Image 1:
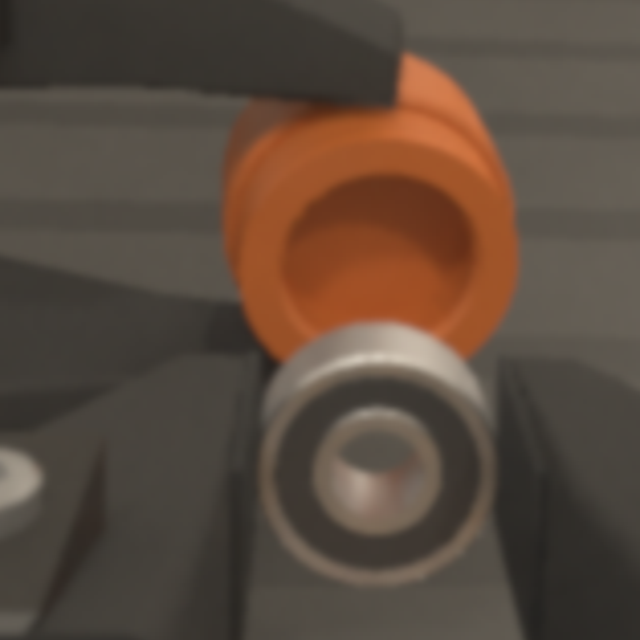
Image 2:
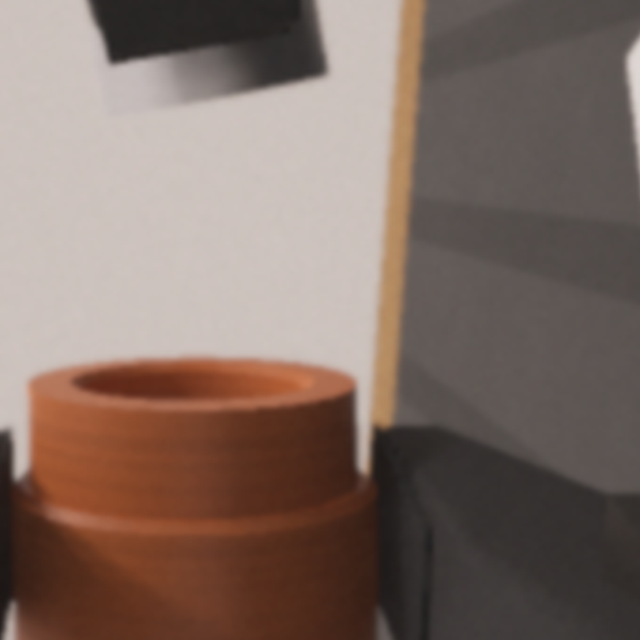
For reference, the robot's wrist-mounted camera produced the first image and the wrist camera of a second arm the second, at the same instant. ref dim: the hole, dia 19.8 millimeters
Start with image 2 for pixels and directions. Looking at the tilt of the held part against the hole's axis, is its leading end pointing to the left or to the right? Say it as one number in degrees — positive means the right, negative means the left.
10
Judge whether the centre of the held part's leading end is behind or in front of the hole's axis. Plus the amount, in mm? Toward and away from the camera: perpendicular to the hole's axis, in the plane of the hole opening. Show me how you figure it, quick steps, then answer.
Image 2: leading end at (216, 95), hole at (191, 379)
Image 1: leading end at (374, 433), hole at (380, 268)
Let g be the gap along the axis, d the offset away from image 2's camera, and s the offset to the right in image 2
s ≈ 2.4 mm
In image 2 it looks 23.8 mm out along the axis: 0.99 g + 0.16 d = 23.8
In image 1 it looks -3.9 mm across the axis (right is positive): 0.95 d - 0.32 s = -3.9
Solving: g = 24.6 mm, d = -3.3 mm
Answer: 3.3 mm in front
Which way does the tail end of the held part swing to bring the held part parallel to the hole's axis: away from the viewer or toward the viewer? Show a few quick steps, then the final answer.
If it were straight, the held part would be seen about 94° from end-on
It's seen about 88° from end-on
Its tail end leans 94 - 88 = 6° toward the viewer, so its leading end points away from the viewer
Answer: away
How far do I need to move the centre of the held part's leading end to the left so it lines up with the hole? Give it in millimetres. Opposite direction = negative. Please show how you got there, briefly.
Leading end at (216, 95), hole at (191, 379)
Gap along the axis ≈ 24.7 mm
Pushed straight in, it lands at (219, 385)
Its miss has a component of 28.2 px to the right
Scale that way ≈ 11.59 px/mm
Offset = 28.2 / 11.59 = 2.4 mm
Answer: 2.4
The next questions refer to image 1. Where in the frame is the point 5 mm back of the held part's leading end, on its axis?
(376, 460)
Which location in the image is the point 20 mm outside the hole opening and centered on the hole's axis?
(408, 378)
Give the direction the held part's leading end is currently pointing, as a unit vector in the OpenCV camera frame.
[-0.01, -0.12, 0.99]
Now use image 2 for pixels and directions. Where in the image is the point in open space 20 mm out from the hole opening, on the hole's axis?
(188, 151)
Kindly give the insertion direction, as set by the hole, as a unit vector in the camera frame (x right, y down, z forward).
[0.01, 1.00, 0.00]
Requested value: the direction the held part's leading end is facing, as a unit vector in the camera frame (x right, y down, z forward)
[0.18, 0.98, 0.09]
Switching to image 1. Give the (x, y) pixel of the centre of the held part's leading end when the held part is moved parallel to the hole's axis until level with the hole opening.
(345, 288)
